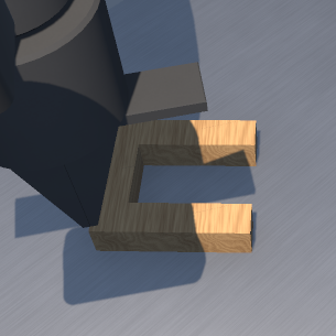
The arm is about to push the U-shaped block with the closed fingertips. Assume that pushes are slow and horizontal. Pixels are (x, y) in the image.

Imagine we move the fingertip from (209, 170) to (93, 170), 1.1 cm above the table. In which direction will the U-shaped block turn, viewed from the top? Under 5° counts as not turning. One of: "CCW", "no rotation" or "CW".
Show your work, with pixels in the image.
In the image, it goes mostly left.
The center of mass is at (167, 183).
The push's line passes above the center of mass.
Pushing left, above the center of mass, turns it counterclockwise.
Answer: CCW
